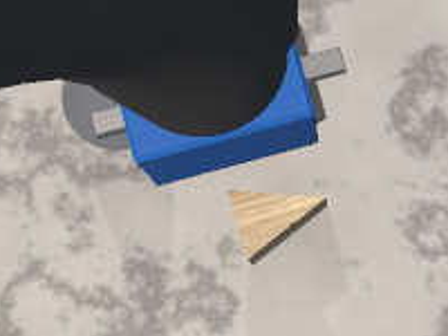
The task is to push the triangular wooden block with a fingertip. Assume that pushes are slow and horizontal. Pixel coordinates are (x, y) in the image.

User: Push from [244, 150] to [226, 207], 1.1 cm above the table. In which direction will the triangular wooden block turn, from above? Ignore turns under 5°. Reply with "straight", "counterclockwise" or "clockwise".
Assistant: counterclockwise
